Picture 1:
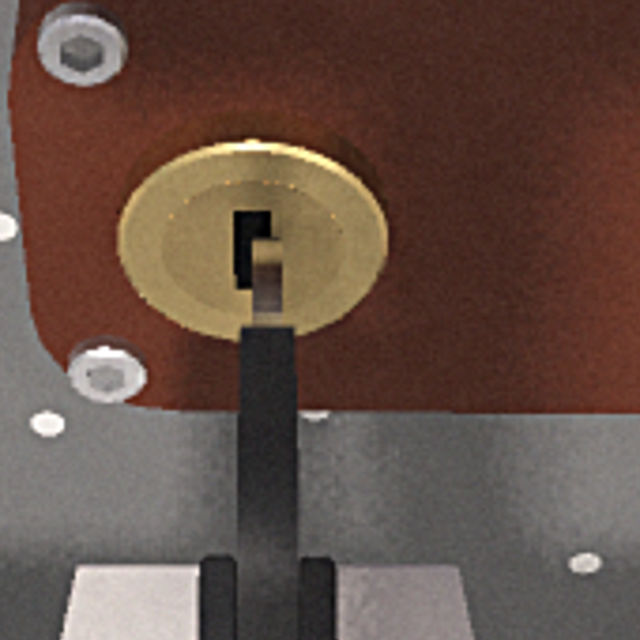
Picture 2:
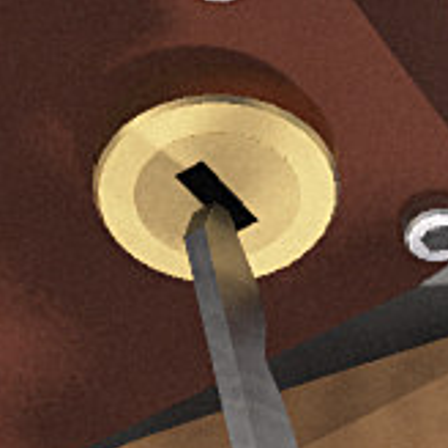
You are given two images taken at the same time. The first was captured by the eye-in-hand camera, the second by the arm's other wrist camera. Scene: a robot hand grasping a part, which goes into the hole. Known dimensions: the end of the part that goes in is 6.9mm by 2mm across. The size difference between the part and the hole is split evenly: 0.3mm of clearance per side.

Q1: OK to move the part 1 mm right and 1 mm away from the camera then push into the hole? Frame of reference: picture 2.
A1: No. That move goes the wrong way. Swing the part's rear end 10° left and 16° toward the camera, pivoting on its tip. Move the part 1 mm right and 1 mm toward the camera. Then slide it straight in.
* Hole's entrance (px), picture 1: [252, 249]
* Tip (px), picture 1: [266, 250]
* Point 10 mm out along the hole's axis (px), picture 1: [251, 351]
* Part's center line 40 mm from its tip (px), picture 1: [267, 547]
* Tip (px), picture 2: [210, 211]
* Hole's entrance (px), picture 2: [217, 198]
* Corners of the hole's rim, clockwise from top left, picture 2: [174, 175], [202, 159], [259, 220], [232, 234]
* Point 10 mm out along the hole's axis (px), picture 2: [221, 295]
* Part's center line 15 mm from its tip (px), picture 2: [252, 388]
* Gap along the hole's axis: 0 mm
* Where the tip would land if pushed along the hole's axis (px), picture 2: [210, 206]
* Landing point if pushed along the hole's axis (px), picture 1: [266, 245]
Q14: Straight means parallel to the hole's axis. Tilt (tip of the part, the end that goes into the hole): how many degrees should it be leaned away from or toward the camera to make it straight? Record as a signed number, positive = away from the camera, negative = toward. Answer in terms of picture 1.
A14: -19°
